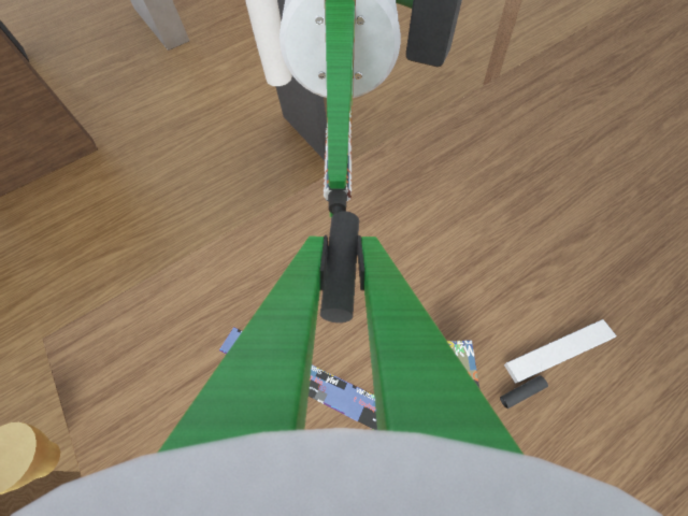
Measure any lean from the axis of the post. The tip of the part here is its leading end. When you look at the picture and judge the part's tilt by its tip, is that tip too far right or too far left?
The tip is too far right.
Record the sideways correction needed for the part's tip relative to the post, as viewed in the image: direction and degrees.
Left, 4°
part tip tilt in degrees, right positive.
4
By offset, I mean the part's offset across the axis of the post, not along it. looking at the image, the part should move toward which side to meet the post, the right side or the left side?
the left side
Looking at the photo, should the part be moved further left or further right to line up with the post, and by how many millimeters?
Further left, 3 mm
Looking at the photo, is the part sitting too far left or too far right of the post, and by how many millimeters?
Too far right, 3 mm
